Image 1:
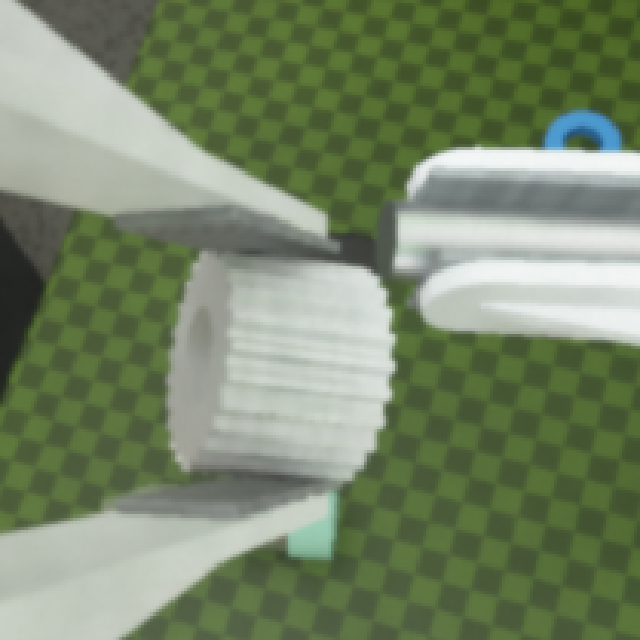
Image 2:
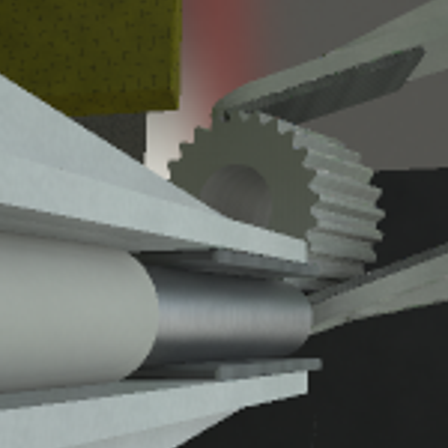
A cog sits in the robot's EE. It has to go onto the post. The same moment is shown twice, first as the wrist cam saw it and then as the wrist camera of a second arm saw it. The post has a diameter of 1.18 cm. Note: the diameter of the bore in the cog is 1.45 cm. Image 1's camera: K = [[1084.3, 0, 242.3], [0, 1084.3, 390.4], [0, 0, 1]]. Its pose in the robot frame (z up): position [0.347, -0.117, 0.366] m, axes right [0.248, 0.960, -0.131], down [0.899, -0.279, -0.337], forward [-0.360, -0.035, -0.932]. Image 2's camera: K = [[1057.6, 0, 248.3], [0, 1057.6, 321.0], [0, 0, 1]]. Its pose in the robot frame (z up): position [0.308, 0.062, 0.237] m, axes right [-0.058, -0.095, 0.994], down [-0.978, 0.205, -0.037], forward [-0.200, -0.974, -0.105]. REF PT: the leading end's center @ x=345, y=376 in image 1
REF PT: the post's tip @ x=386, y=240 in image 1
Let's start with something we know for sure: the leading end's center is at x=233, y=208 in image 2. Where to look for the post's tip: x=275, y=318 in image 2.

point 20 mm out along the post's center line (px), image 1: x=250, y=234
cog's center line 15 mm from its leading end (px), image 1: x=249, y=364
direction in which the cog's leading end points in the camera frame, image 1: [0.95, 0.12, 0.31]
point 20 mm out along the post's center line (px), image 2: x=317, y=319
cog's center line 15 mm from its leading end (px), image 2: x=281, y=219
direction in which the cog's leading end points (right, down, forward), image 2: [-0.54, -0.03, -0.84]
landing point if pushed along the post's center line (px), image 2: x=220, y=205
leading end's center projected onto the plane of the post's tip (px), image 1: x=379, y=377

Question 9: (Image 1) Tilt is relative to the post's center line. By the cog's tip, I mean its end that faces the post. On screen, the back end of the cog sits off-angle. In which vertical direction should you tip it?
Down

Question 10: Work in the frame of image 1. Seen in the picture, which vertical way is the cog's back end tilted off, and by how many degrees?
Up, 6°

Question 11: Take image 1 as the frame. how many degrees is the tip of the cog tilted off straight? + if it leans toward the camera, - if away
-9°

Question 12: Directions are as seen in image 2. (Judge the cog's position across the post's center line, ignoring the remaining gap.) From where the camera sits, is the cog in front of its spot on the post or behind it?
behind

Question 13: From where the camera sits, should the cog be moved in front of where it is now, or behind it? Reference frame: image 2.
in front
